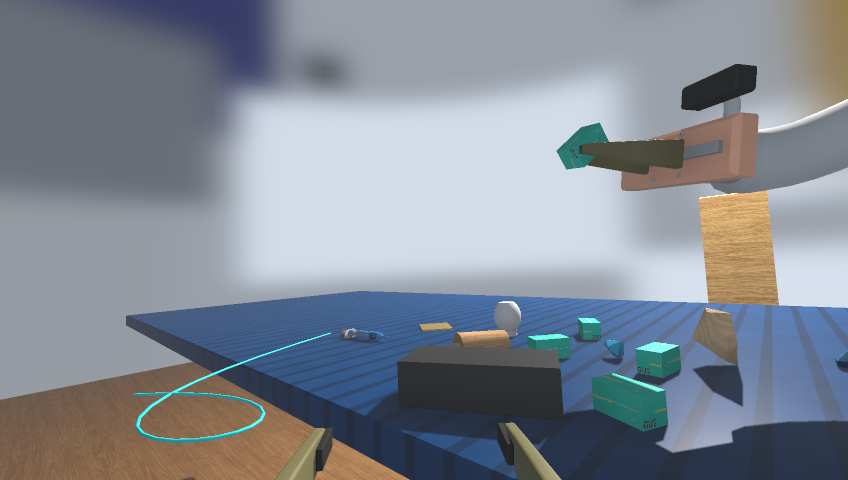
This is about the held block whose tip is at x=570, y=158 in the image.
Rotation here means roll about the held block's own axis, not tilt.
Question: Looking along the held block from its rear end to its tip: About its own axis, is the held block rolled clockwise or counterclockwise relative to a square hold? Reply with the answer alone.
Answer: Counterclockwise
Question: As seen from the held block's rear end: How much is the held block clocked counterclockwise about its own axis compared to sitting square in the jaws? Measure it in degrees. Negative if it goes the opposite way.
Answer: 12
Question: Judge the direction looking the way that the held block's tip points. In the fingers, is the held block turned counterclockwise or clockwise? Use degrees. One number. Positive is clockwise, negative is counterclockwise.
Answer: -12
